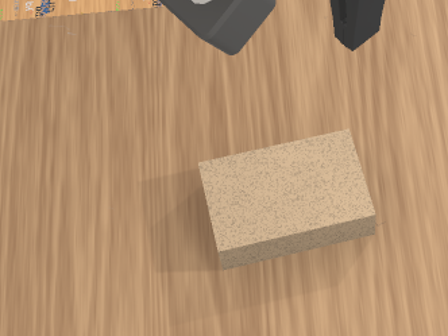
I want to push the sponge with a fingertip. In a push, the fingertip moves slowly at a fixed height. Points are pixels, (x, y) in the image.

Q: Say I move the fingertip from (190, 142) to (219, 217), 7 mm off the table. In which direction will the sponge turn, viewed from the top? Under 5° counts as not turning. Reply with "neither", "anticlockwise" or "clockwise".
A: anticlockwise

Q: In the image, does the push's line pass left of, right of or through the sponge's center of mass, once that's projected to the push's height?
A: Left of it

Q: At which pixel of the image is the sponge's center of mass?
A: (286, 198)

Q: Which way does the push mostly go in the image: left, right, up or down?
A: down
